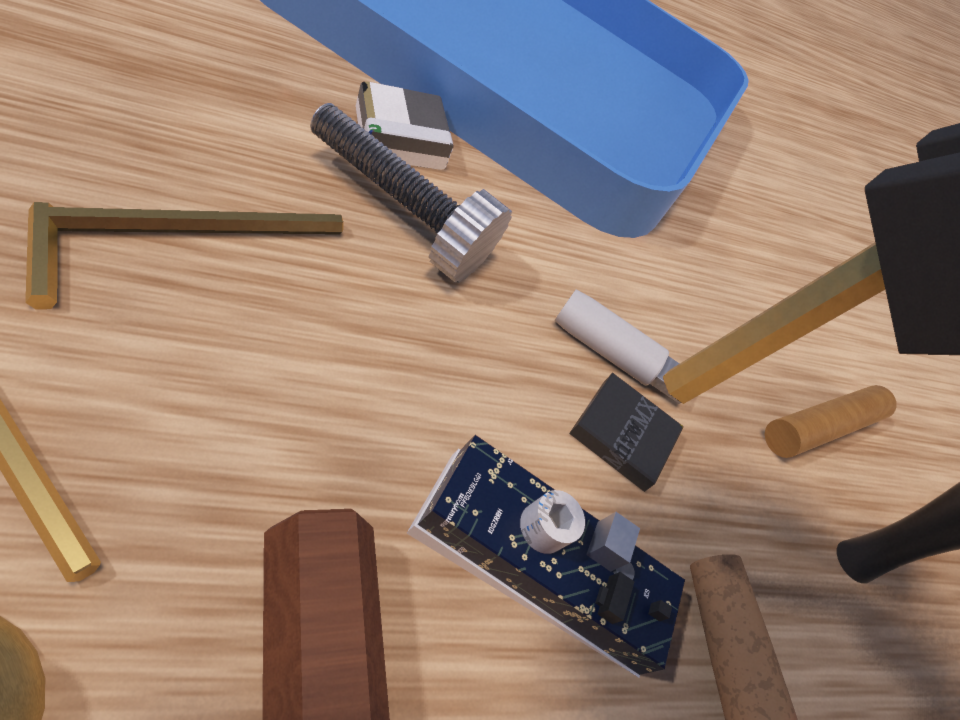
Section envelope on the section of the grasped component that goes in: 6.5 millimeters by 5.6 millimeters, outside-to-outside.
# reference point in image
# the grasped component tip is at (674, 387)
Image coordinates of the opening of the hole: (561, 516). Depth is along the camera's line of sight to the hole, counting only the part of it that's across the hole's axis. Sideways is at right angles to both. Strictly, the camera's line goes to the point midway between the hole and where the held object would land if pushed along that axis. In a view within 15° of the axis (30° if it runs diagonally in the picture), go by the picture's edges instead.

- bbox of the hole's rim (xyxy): [549, 503, 573, 529]
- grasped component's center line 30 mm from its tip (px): (845, 286)
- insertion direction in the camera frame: [-0.41, 0.51, 0.76]
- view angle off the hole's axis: 37°
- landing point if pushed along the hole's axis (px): (527, 495)

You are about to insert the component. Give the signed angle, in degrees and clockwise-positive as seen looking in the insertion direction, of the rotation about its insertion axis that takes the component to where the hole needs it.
-20°

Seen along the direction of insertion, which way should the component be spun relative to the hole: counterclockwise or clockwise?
It should be spun counterclockwise.

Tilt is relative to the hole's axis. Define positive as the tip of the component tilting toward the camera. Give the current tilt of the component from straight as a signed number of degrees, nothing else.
11

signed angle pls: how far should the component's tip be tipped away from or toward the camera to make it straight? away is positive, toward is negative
+11°

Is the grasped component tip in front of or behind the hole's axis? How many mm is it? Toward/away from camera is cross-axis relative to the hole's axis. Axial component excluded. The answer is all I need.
in front, 4.9 mm

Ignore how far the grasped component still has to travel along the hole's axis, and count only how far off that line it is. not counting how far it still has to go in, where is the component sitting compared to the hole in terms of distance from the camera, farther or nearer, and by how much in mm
nearer, 4.9 mm
